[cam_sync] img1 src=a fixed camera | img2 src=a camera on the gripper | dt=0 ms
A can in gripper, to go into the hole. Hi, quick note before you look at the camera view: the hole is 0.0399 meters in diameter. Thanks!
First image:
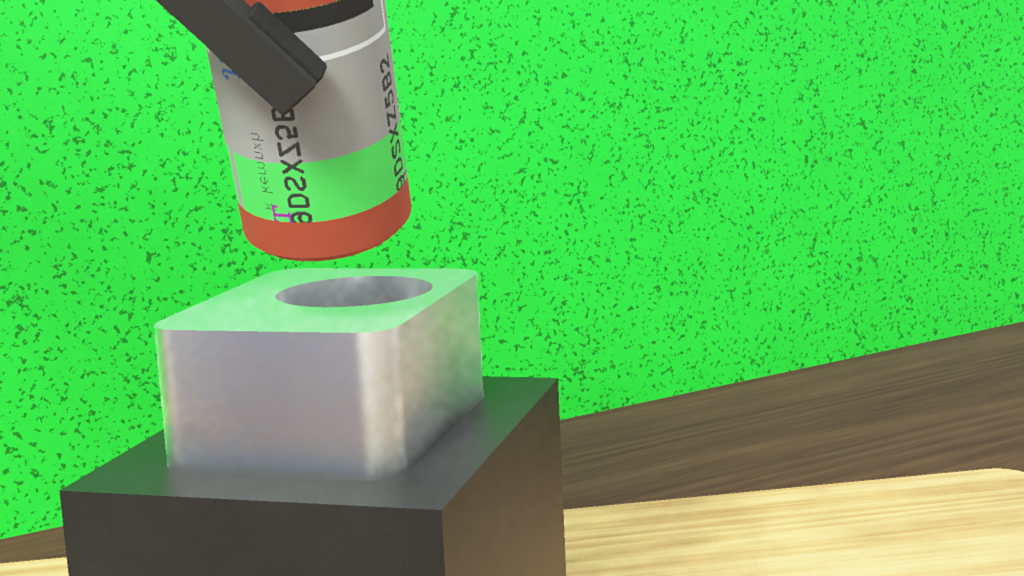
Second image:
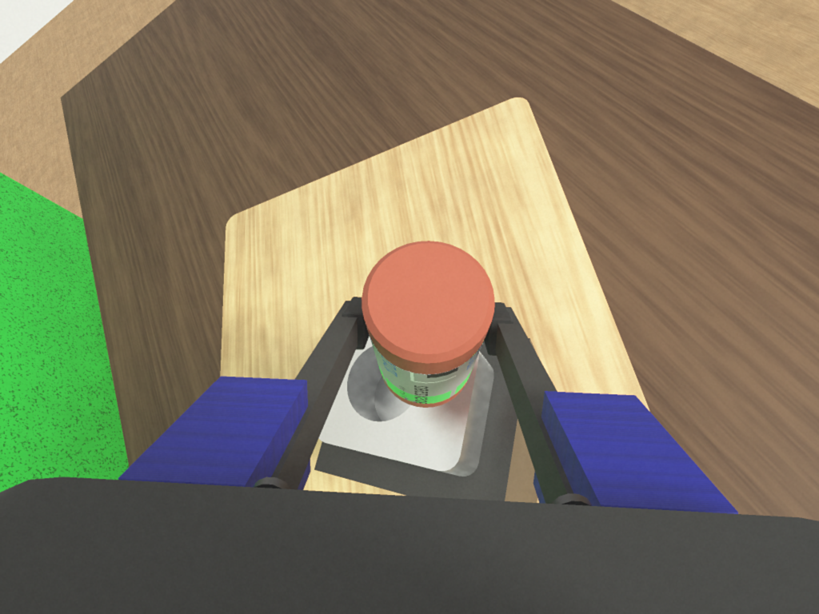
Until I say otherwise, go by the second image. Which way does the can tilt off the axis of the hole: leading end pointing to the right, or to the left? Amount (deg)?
Left, 20.0°
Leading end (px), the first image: [328, 223]
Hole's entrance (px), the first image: [354, 290]
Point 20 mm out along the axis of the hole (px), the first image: [349, 212]
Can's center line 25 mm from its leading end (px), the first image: [312, 124]
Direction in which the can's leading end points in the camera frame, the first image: [0.08, 0.86, 0.51]
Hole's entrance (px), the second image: [382, 380]
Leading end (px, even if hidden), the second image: [425, 363]
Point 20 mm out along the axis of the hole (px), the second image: [364, 370]
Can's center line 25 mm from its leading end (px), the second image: [426, 345]
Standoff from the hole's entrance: 22 mm
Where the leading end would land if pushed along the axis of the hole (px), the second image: [440, 376]
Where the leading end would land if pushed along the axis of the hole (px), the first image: [335, 315]
